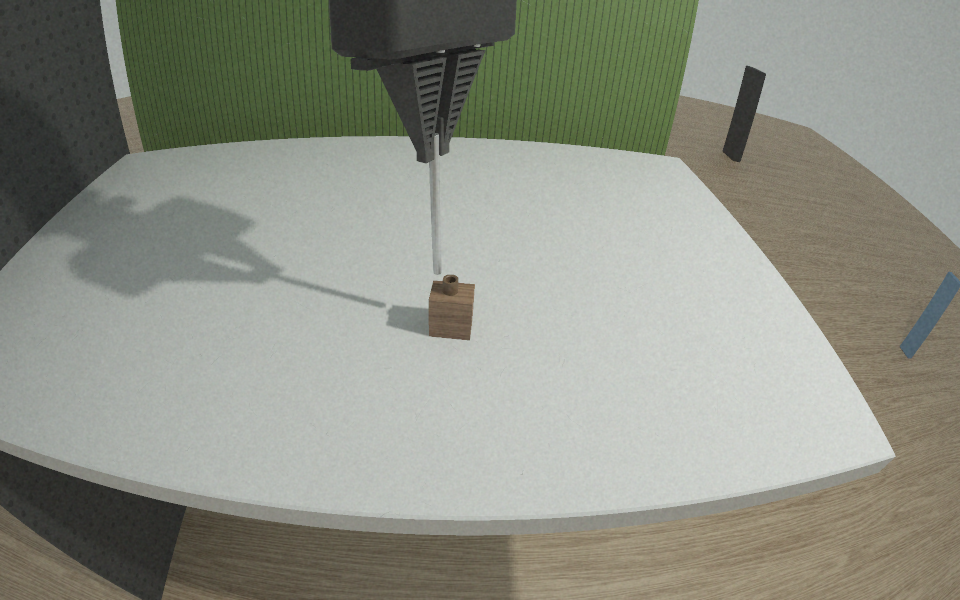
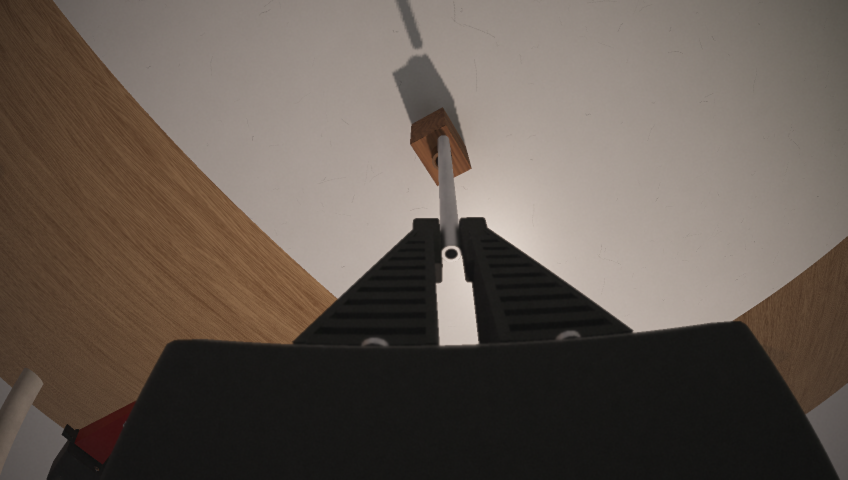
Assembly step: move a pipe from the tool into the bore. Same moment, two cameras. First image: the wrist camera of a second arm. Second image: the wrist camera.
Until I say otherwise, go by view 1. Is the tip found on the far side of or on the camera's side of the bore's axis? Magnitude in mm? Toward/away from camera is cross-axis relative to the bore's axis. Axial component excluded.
far side, 8 mm

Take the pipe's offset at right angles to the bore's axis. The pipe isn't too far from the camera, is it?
Yes, it is.

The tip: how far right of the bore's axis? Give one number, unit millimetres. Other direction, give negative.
-10

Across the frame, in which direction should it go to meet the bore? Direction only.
right

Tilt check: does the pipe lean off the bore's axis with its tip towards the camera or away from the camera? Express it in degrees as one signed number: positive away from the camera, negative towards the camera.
0
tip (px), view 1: (437, 272)
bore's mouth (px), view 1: (450, 279)
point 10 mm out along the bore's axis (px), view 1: (451, 268)
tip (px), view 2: (443, 140)
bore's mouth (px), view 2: (442, 161)
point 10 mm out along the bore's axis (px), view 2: (443, 168)
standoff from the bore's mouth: 0 mm
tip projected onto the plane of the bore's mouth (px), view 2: (443, 140)
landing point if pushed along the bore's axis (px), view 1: (437, 272)
